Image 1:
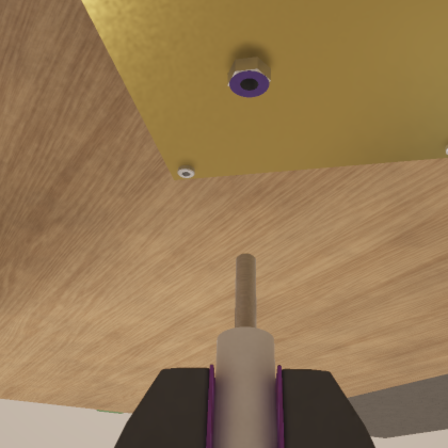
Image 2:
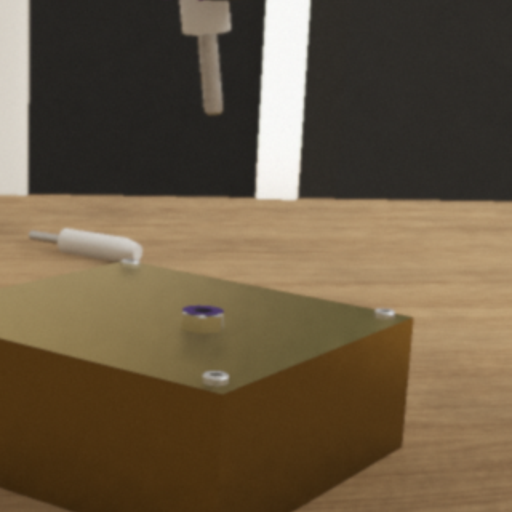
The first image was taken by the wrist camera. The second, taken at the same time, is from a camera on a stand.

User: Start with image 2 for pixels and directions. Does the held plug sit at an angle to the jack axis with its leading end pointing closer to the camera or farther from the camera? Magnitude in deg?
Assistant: Farther, 8°
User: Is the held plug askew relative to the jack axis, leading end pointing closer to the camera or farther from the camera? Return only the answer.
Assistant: Farther
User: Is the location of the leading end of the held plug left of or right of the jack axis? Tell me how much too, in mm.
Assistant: Right, 0.5 mm
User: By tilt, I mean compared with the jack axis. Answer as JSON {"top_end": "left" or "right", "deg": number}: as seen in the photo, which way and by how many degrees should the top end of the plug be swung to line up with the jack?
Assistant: {"top_end": "right", "deg": 7}
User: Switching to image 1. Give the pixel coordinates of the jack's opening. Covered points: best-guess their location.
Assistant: (249,84)
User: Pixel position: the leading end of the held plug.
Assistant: (245,257)
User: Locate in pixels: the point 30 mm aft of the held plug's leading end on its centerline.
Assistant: (245,408)
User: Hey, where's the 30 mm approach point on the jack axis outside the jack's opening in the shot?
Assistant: (248,191)
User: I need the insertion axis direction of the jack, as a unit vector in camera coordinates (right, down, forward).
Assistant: [0.02, -0.85, 0.52]
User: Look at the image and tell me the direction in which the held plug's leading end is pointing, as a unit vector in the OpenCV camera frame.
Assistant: [0.02, -0.74, 0.67]
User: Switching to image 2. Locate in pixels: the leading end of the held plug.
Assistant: (213,113)
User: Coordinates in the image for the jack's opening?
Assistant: (203,310)
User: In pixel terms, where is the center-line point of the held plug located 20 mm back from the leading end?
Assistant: (205,21)
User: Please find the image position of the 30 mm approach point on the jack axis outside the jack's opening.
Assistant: (208,181)
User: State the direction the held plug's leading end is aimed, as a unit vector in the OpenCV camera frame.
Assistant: [0.06, 0.92, 0.39]
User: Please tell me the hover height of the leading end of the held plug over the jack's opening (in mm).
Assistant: 45.2 mm
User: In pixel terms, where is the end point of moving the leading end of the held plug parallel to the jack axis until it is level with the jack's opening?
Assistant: (205,310)
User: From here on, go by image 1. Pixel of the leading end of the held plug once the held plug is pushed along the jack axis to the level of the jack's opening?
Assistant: (246,84)
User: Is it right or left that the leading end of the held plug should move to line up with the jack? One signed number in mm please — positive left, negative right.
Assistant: -0.6
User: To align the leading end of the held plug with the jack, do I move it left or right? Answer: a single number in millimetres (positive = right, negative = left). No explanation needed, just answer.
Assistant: 0.6
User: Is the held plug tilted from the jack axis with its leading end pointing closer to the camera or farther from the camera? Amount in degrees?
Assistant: Farther, 11°
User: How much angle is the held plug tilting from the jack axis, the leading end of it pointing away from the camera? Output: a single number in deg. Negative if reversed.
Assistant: 11
